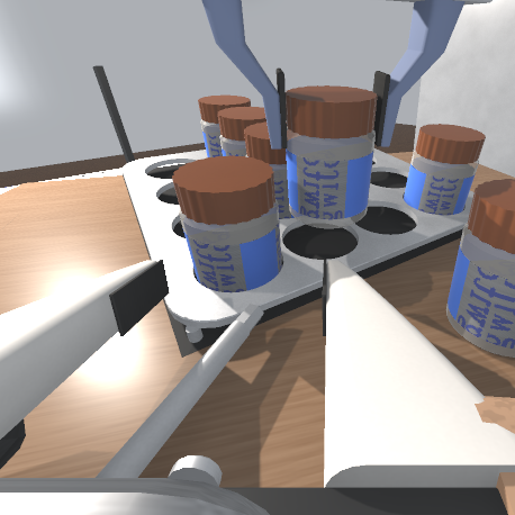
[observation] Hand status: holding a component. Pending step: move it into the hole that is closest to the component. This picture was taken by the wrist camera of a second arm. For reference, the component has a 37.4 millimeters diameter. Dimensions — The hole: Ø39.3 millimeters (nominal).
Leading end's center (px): [328, 210]
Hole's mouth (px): [320, 236]
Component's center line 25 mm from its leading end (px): [329, 159]
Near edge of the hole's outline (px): [319, 259]
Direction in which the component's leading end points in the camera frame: [-0.02, 0.80, 0.61]
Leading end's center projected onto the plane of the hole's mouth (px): [327, 235]
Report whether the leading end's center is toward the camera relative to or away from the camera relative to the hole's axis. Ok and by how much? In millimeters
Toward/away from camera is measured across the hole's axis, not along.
1 mm away
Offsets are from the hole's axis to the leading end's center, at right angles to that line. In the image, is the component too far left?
No
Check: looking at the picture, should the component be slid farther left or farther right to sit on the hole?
Farther left
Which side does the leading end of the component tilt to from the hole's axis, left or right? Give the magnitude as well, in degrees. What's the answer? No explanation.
1.0° right
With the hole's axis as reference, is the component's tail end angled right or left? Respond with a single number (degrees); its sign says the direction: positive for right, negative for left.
-1.0
